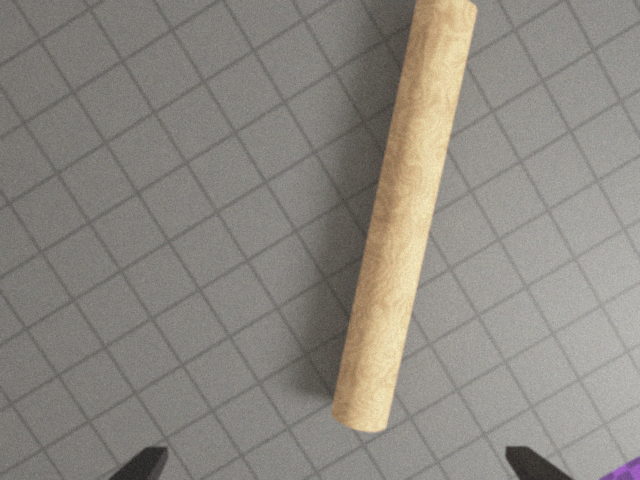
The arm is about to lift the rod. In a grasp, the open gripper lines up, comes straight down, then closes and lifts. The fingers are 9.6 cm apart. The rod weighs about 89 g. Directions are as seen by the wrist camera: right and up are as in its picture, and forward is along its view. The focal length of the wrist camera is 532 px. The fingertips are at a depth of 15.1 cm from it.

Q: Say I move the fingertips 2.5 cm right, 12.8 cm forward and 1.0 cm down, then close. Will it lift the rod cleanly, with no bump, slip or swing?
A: Yes.

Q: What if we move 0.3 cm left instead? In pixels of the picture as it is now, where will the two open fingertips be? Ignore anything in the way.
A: (158, 451) and (495, 451)

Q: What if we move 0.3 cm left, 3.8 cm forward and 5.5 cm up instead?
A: (191, 254) and (460, 256)

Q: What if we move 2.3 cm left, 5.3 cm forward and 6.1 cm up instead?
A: (146, 236) and (397, 237)

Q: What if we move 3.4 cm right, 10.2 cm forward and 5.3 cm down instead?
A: (300, 478) and (501, 478)

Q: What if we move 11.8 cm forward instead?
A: (235, 358) and (424, 358)
